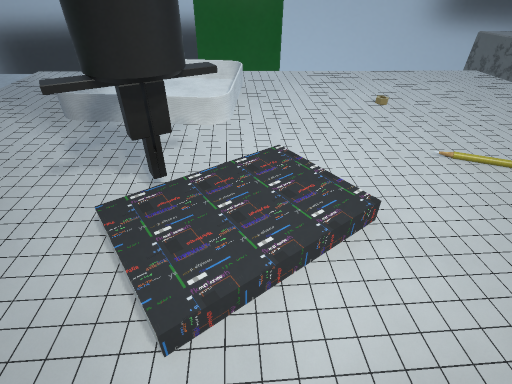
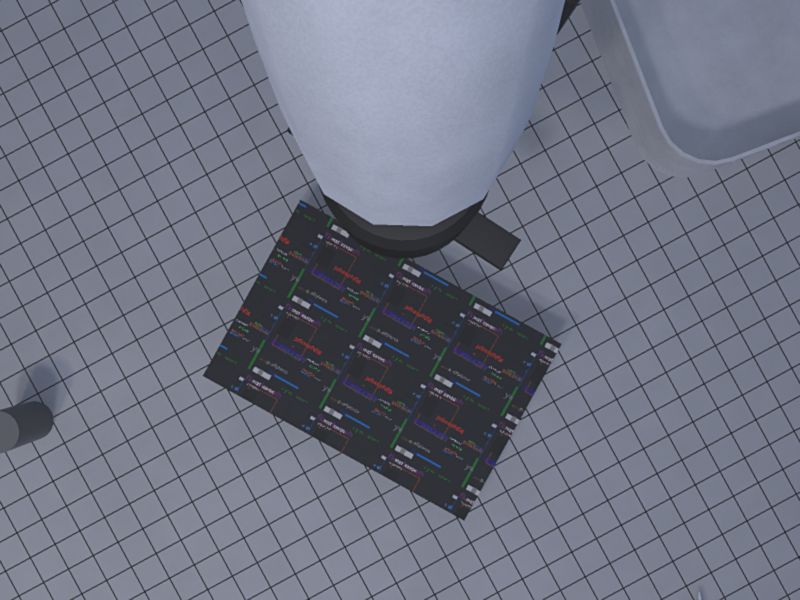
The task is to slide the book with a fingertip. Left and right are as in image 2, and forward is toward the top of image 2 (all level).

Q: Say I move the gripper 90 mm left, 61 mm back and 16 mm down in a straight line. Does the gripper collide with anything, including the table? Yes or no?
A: Yes
